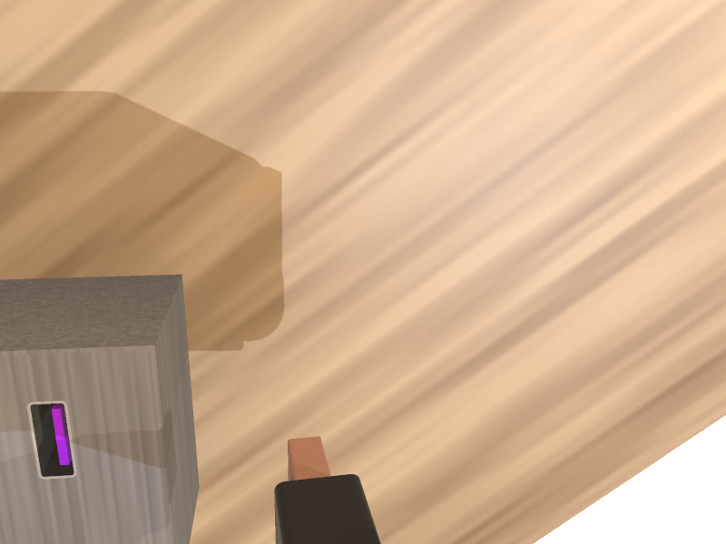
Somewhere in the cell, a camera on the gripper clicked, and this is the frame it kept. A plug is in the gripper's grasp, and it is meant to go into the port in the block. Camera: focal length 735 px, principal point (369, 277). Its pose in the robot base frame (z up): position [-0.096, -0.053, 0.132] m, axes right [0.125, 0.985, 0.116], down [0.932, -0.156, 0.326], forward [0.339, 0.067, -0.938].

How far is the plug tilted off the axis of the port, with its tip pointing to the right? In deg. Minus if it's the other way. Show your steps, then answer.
Tip at (304, 473)
10 mm back along its center line: (314, 521)
If it were straight, that would be at (306, 519)
The difference has a component of 8.3 px to the right
At about 7.83 px/mm, that's 8.3 / 7.83 = 1.1 mm
Its back end leans asin(1.1 / 10) = 6° that way, so its tip points to the left
Answer: -6

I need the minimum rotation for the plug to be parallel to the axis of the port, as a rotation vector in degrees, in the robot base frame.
[5, -3, 0]

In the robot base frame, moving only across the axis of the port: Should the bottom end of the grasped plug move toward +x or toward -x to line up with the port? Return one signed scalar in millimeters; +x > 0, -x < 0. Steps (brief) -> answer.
Move to the right ≈ -35.3 mm, along [0.40, 0.92, 0.00]
Move away from the viewer ≈ 10.0 mm, along [0.92, -0.40, 0.00]
x: -35.3 × 0.4 + 10.0 × 0.92 = -4.9 mm
Answer: -4.9

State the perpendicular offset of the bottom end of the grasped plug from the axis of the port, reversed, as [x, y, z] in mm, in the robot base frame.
[-5.0, -36.4, 0.0]

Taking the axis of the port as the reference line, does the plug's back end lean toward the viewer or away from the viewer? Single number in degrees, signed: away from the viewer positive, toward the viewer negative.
1

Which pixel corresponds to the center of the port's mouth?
(52, 440)

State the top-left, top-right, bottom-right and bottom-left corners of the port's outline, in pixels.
(29, 404), (64, 402), (74, 474), (41, 476)

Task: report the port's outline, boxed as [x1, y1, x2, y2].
[29, 402, 74, 476]

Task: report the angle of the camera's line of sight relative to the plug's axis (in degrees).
37

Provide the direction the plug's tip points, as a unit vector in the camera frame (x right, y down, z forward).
[-0.21, -0.37, 0.91]

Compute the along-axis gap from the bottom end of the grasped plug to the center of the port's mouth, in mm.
12.2

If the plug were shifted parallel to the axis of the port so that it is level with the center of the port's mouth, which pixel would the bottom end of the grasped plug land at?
(301, 427)
